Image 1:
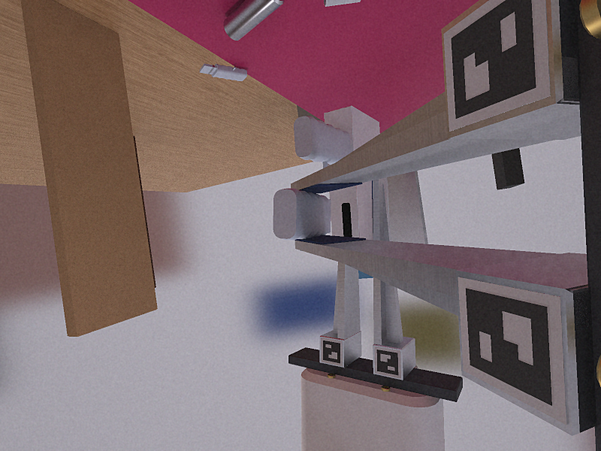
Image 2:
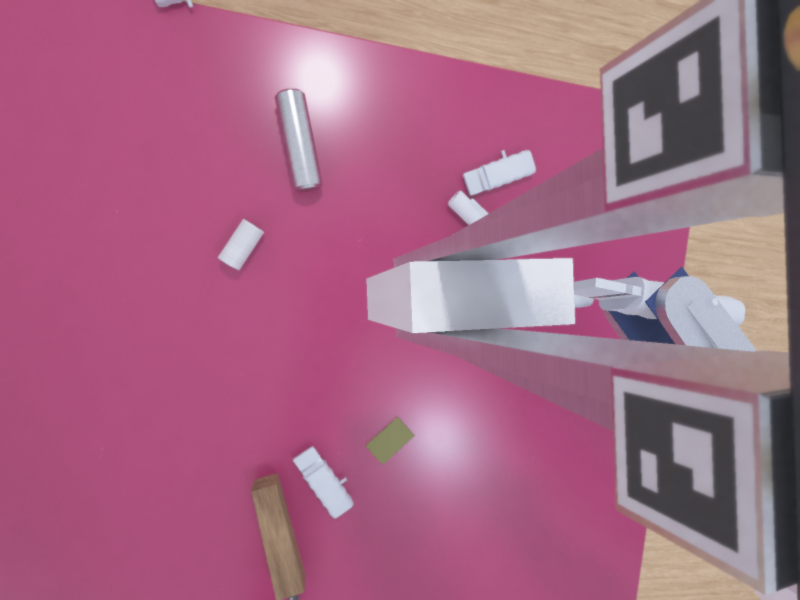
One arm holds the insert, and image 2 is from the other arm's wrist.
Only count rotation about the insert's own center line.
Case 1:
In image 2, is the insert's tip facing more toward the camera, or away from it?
toward

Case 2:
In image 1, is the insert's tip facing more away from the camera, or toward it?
away

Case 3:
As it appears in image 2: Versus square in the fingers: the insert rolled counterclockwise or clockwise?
counterclockwise

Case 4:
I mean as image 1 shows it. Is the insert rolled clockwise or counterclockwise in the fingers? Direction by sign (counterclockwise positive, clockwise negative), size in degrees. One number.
-4
